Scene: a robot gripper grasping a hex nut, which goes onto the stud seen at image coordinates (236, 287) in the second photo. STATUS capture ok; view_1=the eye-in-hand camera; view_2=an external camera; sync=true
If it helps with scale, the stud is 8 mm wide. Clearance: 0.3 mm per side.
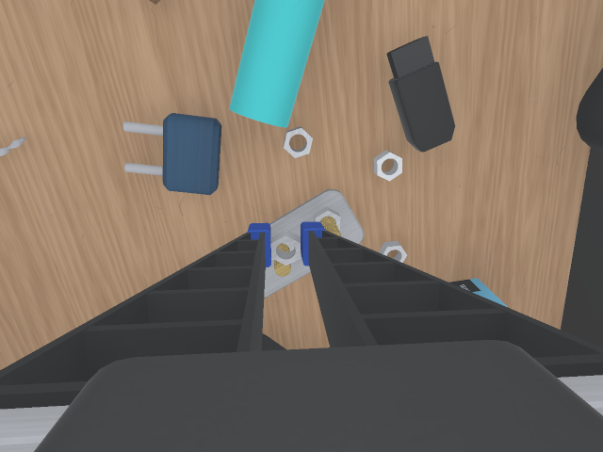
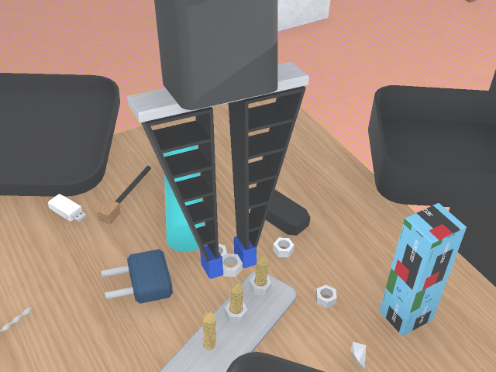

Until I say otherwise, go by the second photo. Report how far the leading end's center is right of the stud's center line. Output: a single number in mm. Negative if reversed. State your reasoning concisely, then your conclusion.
Leading end at (230, 268), stud at (236, 287)
Gap along the axis ≈ 2.0 mm
Pushed straight on, it lands at (230, 270)
Its miss has a component of 6.8 px left
Scale that way ≈ 1.61 px/mm
Offset = 6.8 / 1.61 = 4.2 mm
So: -4.2
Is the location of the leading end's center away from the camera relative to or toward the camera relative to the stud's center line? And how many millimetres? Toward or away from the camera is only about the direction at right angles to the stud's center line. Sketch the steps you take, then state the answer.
The second photo: leading end at (230, 268), stud at (236, 287)
The first photo: leading end at (286, 243), stud at (282, 269)
Let g be the gap along the axis, d the offset away from the second photo's camera, and s the offset to the right in the second photo
s ≈ -4.2 mm
In the second photo it looks 11.8 mm out along the axis: 0.63 g + 0.77 d + 0.01 s = 11.8
In the first photo it looks -11.5 mm out along the axis: 0.47 g - 0.79 d + 0.4 s = -11.5
Solving: g = 2.1 mm, d = 13.7 mm
So: 13.7 mm away
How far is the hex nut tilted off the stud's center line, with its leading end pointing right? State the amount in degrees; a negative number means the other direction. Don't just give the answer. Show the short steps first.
Leading end at (230, 268)
10 mm back along its center line: (230, 259)
If it were straight, that would be at (231, 257)
The difference has a component of 0.8 px left
At about 1.62 px/mm, that's 0.8 / 1.62 = 0.5 mm
Its tail end leans asin(0.5 / 10) = 3° that way, so its leading end points right
So: 3
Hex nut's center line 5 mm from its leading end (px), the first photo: (286, 248)
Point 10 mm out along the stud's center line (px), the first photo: (283, 280)
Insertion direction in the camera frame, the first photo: [-0.07, -0.36, 0.93]
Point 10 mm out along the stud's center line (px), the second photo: (237, 277)
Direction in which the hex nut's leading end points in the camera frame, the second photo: [0.01, 0.68, 0.73]
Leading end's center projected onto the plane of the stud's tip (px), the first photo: (286, 241)
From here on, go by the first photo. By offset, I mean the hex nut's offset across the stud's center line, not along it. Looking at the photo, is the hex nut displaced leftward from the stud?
No
